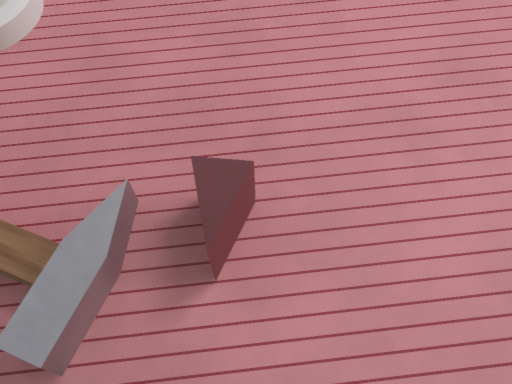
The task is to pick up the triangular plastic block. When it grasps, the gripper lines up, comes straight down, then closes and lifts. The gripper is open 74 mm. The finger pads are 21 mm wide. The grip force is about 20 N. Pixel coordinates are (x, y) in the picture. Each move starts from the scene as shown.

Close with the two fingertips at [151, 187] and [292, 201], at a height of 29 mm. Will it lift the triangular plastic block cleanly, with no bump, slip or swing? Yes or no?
Yes

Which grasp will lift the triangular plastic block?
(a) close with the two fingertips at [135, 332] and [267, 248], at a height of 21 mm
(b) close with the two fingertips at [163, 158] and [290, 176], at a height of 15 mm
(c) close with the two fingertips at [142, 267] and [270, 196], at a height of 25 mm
(c)

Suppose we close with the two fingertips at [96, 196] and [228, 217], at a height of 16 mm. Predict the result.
A finger hits the triangular plastic block on the way in.

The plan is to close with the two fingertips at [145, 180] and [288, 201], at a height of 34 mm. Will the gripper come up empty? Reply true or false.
false

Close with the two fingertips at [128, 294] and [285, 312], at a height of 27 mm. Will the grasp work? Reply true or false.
false

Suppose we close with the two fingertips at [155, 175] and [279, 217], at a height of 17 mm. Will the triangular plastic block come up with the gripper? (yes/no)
yes

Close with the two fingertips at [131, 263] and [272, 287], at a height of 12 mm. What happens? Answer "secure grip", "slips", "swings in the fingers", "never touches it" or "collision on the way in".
collision on the way in

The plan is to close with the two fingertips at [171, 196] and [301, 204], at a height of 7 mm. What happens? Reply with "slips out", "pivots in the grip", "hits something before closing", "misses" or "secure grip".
secure grip

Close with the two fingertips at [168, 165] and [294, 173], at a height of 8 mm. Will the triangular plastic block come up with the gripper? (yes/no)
no

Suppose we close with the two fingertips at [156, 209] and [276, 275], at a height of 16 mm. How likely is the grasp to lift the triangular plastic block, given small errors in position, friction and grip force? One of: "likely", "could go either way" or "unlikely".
likely
